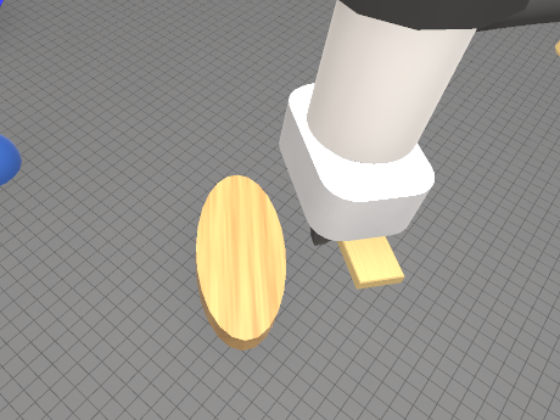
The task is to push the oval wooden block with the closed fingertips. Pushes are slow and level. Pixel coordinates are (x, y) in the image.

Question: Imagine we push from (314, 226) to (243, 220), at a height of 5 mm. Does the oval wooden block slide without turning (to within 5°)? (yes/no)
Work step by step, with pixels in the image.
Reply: In the image, it goes mostly left.
The center of mass is at (239, 254).
The push's line passes above the center of mass.
Pushing left, above the center of mass, turns it counterclockwise.
Answer: no
